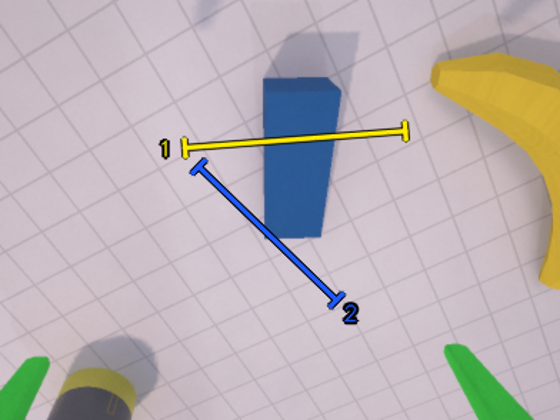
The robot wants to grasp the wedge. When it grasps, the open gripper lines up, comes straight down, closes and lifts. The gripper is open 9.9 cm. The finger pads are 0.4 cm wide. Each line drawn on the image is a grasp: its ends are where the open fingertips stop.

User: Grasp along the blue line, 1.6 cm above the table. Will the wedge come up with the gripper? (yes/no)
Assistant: no
